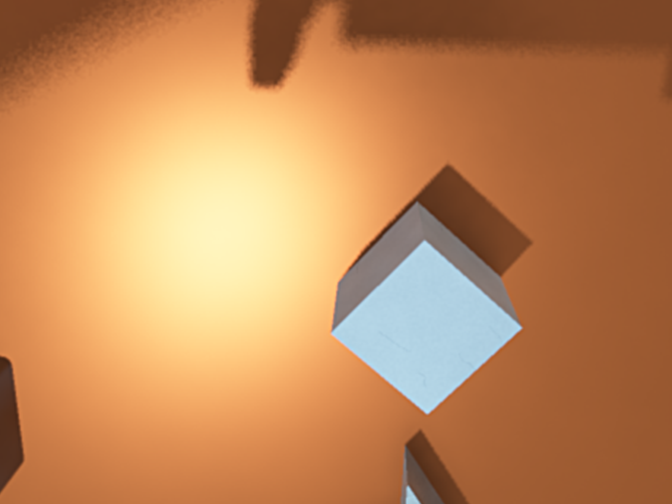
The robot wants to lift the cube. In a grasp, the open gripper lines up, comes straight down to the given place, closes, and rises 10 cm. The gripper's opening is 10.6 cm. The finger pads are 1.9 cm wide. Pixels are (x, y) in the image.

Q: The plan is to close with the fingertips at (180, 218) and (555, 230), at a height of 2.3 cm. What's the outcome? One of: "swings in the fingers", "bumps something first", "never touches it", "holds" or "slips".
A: slips
